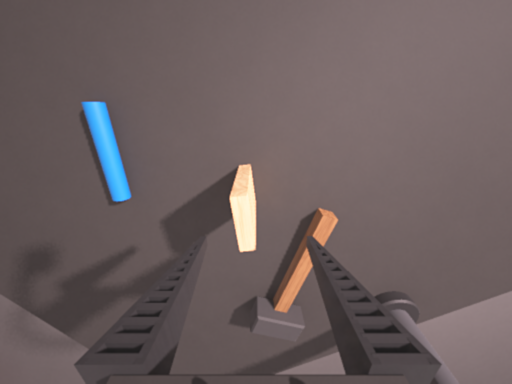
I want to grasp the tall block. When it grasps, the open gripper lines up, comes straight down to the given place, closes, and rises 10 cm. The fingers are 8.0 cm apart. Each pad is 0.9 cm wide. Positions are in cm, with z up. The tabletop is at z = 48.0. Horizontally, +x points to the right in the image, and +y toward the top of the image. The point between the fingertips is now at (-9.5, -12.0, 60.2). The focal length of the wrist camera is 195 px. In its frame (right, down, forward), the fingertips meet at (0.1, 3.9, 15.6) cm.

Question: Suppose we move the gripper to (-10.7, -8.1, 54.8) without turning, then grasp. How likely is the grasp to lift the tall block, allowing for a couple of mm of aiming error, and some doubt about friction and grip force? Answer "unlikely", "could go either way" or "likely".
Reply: could go either way
